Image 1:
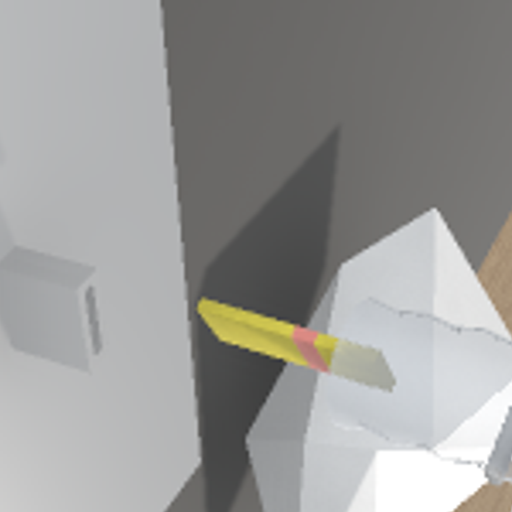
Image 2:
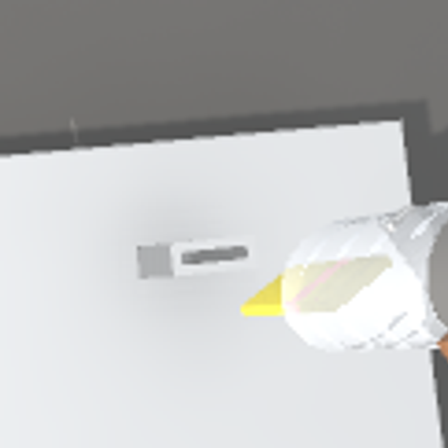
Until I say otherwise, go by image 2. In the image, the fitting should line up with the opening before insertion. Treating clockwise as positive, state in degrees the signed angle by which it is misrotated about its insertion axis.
-30°
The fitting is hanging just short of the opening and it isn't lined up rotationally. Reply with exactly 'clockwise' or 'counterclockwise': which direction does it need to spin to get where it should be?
clockwise
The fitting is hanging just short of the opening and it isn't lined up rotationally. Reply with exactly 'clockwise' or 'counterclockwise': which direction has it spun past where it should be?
counterclockwise
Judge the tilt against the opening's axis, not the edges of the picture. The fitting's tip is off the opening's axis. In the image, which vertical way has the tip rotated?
Down
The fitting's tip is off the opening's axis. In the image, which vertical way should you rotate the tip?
Up
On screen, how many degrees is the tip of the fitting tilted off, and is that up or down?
2°, down
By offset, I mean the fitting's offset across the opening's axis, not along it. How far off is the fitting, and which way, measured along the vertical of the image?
5 mm toward the bottom
